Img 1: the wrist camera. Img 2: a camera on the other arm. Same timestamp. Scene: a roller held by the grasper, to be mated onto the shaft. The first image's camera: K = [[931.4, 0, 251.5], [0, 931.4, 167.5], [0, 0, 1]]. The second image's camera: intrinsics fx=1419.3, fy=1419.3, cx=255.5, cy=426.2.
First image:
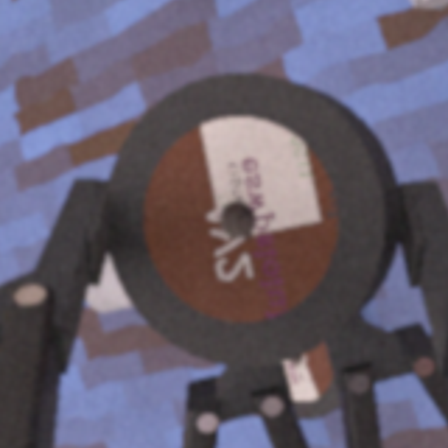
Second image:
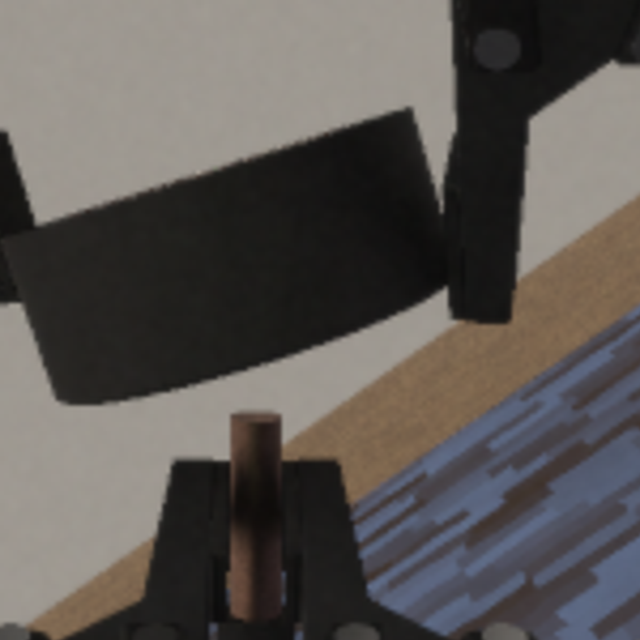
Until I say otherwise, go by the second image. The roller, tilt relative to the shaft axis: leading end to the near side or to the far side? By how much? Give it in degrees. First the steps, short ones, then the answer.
If it were straight, the roller would be seen about 81° from end-on
It's seen about 83° from end-on
Its rear end leans 83 - 81 = 2° to the far side, so its leading end points to the near side
Final answer: Near side, 2°
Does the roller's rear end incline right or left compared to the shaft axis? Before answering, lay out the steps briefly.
Leading end at [256, 335]
20 mm back along its center line: [208, 182]
If it were straight, that would be at [256, 175]
The difference has a component of 48.8 px left
At about 8.09 px/mm, that's 48.8 / 8.09 = 6.0 mm
Its rear end leans asin(6.0 / 20) = 17° that way, so its leading end points right
Final answer: Left
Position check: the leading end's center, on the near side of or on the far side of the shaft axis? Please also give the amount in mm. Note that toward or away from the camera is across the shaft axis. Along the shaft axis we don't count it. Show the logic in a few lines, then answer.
Leading end at [256, 335], shaft at [256, 416]
Gap along the axis ≈ 10.2 mm
Pushed straight on, it lands at [256, 413]
Its miss has a component of 2.9 px to the far side
Scale that way ≈ 1.7 px/mm
Offset = 2.9 / 1.7 = 1.7 mm
Final answer: Far side, 1.7 mm
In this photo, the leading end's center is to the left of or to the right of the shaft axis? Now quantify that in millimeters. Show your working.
Leading end at [256, 335], shaft at [256, 416]
Gap along the axis ≈ 10.2 mm
Pushed straight on, it lands at [256, 413]
Its miss has a component of 0.8 px right
Scale that way ≈ 7.84 px/mm
Offset = 0.8 / 7.84 = 0.1 mm
Final answer: Right, 0.1 mm
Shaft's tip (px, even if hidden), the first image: [271, 220]
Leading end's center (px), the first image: [271, 212]
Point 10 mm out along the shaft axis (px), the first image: [272, 221]
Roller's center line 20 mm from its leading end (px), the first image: [239, 219]
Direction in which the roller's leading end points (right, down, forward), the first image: [0.30, -0.01, 0.95]
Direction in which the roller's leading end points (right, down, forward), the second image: [0.30, 0.93, 0.19]
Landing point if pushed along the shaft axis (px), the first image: [270, 212]
